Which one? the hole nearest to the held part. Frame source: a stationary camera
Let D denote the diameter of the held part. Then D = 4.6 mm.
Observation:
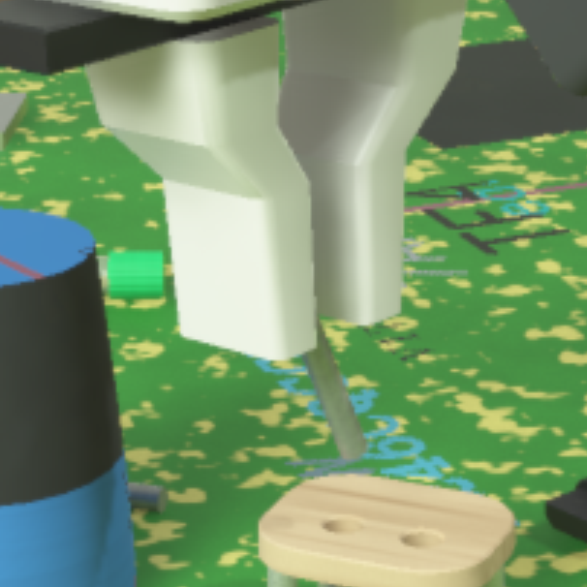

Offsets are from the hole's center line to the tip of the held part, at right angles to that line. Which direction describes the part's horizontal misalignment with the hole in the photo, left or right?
Right
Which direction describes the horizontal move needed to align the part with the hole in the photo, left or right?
Left
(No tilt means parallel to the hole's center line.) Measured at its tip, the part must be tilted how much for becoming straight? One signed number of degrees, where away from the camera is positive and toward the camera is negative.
-11°
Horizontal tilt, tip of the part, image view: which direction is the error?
Right
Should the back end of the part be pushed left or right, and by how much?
Right, 18°
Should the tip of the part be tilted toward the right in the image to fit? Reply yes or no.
no
